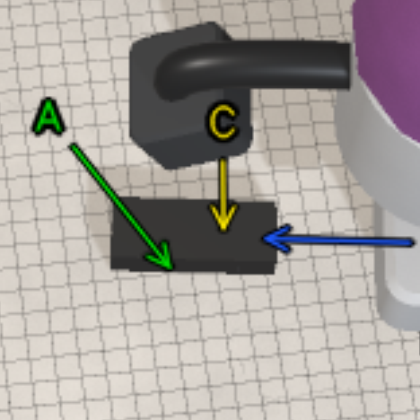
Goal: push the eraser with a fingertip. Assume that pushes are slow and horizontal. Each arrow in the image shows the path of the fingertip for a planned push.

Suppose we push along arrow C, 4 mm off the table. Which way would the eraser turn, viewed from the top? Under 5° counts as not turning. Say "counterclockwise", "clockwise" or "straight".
clockwise

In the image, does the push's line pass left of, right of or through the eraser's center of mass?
Right of it

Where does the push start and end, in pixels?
From (222, 160) to (223, 228)
